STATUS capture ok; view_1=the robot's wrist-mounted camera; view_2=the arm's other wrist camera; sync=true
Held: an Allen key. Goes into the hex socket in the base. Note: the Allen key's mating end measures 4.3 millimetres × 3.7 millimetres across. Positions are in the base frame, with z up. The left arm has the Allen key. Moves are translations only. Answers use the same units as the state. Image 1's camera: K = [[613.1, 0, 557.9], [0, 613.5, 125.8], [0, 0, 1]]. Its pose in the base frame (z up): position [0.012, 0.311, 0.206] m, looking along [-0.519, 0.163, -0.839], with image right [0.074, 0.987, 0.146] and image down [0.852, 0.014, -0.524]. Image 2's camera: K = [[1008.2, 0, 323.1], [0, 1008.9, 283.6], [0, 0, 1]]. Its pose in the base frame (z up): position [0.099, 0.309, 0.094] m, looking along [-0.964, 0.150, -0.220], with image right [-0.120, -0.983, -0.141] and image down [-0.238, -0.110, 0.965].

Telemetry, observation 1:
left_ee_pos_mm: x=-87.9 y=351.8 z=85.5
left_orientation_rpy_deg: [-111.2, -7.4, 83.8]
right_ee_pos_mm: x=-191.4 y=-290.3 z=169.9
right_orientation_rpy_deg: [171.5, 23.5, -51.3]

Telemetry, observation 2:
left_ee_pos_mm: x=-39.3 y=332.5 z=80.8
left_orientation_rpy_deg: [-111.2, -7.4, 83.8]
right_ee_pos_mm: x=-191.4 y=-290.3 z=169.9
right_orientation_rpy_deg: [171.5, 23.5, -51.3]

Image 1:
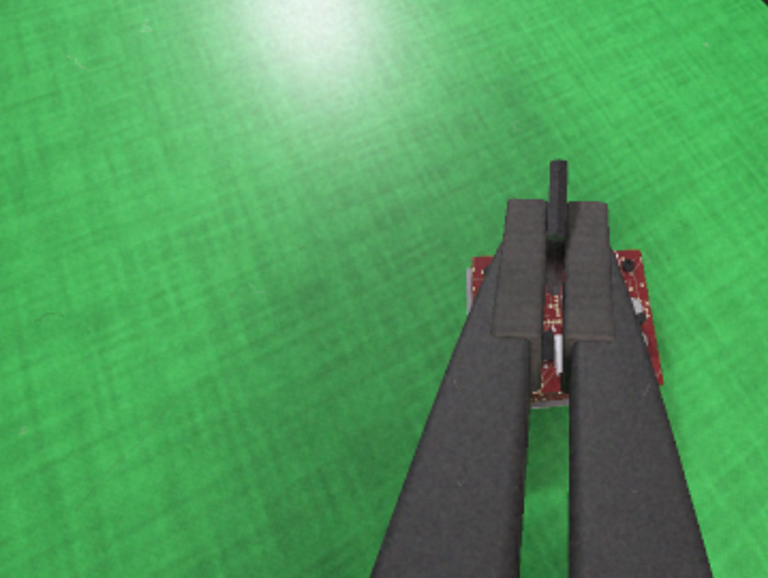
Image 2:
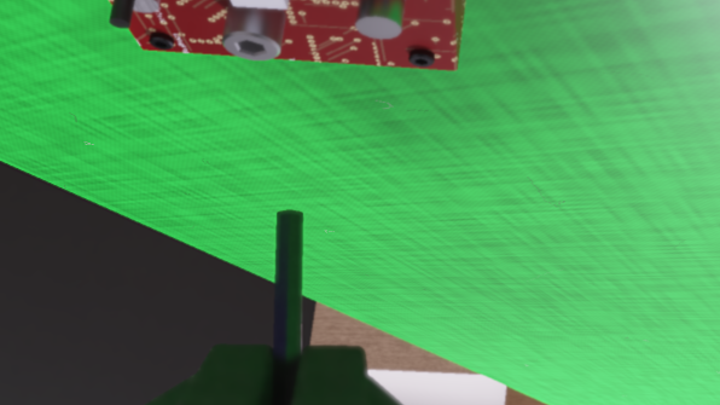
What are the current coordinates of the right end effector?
x=-191.4 y=-290.3 z=169.9

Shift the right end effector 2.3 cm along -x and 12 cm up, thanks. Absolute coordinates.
x=-214.4 y=-290.3 z=289.9

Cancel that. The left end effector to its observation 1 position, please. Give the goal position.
x=-87.9 y=351.8 z=85.5
